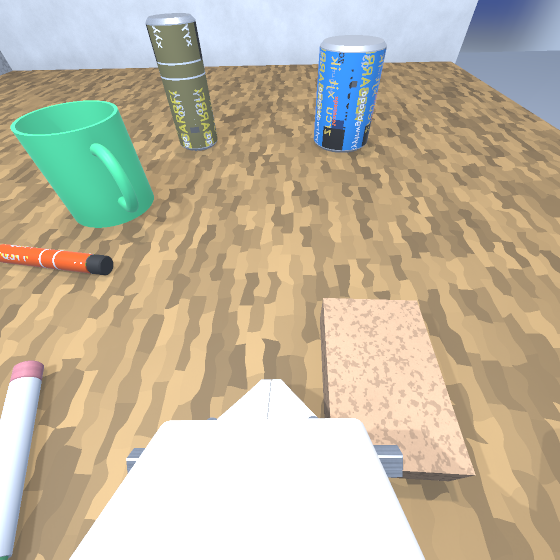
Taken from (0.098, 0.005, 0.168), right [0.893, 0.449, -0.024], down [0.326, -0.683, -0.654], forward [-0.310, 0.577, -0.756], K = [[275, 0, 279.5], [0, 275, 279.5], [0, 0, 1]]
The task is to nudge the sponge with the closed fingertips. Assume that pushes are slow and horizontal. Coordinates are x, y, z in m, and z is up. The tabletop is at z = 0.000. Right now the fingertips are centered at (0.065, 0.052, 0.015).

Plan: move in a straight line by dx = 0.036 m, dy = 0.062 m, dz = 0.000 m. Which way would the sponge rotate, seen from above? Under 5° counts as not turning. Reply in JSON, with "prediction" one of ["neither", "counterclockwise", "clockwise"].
{"prediction": "clockwise"}

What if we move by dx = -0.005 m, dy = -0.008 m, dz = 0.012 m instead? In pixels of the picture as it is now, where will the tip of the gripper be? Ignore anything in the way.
(253, 384)
